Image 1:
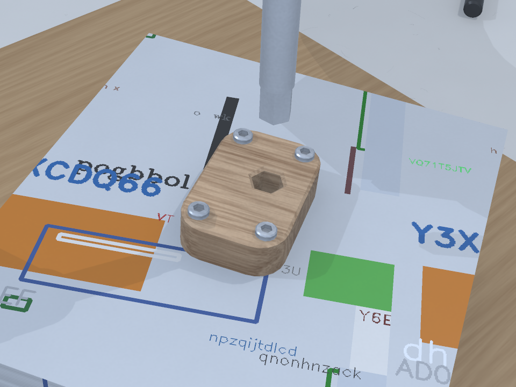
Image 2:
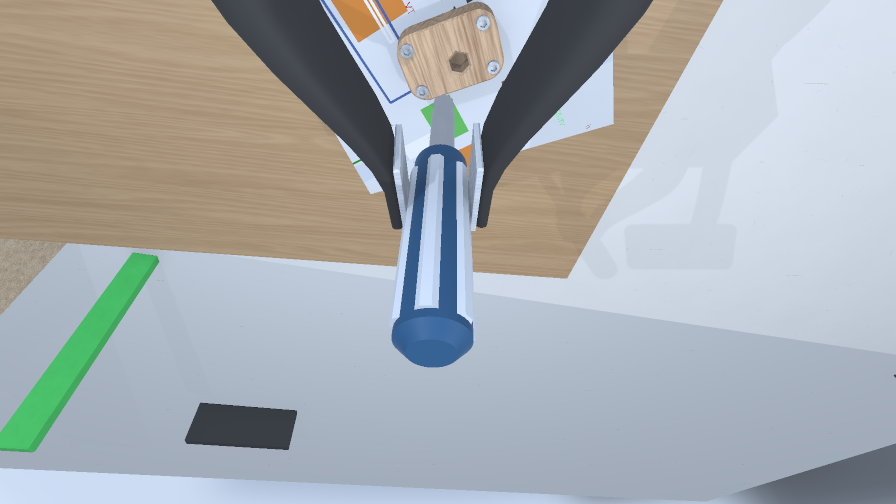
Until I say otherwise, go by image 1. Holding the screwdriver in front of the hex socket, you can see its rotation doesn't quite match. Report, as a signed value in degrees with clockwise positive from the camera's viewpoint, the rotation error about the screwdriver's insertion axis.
+18 degrees
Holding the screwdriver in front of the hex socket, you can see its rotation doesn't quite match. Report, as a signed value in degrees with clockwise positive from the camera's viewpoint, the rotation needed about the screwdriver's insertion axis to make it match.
-18 degrees
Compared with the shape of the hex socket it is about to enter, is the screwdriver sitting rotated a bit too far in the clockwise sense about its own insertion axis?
Yes
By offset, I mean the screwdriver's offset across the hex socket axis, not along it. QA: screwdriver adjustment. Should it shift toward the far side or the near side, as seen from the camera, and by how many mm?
Far side, 8.8 mm
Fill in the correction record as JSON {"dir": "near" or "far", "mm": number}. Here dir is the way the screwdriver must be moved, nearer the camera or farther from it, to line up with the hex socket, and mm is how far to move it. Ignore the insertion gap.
{"dir": "far", "mm": 8.8}
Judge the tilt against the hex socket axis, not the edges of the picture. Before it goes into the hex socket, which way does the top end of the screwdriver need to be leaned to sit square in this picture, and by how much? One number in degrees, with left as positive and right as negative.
-3°
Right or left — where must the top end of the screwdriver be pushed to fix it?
It must be pushed to the right.
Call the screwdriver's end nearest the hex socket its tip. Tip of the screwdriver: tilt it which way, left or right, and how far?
3° to the left
